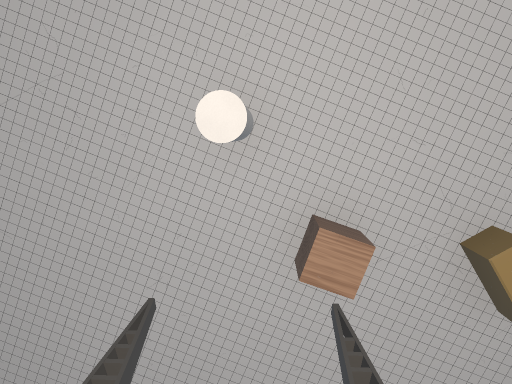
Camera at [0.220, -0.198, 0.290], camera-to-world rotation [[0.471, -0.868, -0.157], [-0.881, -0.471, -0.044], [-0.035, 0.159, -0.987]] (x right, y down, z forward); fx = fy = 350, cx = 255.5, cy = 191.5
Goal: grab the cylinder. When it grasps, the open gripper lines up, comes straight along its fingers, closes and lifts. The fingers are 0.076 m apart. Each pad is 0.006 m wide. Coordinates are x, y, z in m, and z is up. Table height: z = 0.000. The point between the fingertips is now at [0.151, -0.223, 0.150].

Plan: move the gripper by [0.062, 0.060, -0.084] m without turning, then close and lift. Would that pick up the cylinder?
Yes

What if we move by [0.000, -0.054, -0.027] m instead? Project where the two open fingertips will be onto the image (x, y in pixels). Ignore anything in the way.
[265, 325] and [414, 330]

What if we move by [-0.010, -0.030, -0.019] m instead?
[213, 330] and [368, 335]
